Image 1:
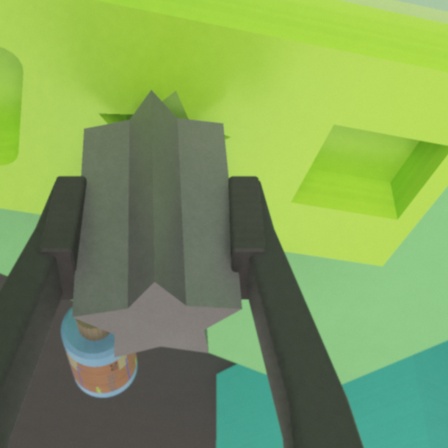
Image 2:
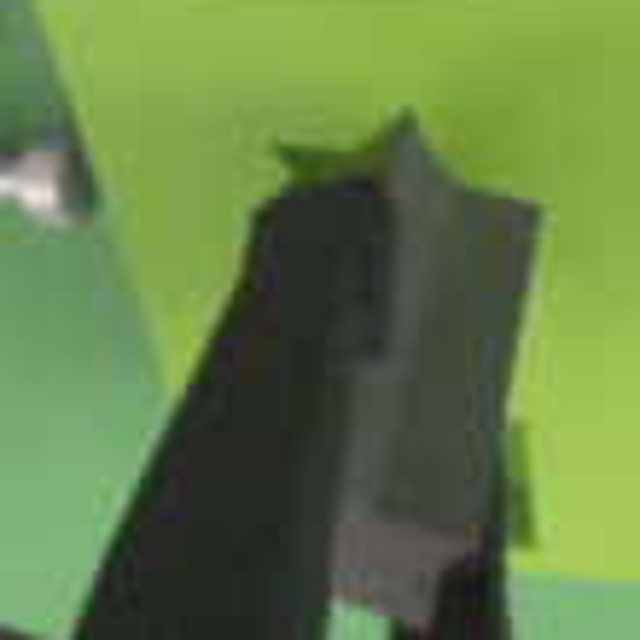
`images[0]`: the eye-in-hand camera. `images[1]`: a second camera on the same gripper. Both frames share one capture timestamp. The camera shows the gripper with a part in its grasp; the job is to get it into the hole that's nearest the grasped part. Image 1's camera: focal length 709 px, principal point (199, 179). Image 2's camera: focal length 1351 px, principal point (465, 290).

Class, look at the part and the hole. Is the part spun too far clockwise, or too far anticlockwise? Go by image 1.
anticlockwise

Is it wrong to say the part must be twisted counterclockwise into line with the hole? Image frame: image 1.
Yes
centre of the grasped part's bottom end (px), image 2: (415, 223)
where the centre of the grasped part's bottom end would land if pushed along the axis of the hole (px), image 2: (423, 195)
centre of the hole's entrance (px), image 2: (385, 208)
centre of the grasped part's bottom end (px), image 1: (154, 140)

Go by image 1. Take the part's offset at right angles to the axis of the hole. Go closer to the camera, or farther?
Farther.

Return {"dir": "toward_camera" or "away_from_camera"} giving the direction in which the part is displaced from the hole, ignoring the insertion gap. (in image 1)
{"dir": "toward_camera"}
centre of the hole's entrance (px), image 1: (161, 139)
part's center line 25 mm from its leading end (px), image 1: (156, 221)
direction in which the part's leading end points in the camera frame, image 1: [-0.05, -0.79, 0.62]
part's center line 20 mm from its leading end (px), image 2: (384, 335)

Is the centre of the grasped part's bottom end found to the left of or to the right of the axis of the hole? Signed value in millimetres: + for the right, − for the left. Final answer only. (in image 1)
-1.7

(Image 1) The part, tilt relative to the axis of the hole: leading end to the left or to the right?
left

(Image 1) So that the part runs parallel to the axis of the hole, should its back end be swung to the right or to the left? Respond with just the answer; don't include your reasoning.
left
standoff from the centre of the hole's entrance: 6.0 mm
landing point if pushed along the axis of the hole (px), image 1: (156, 123)
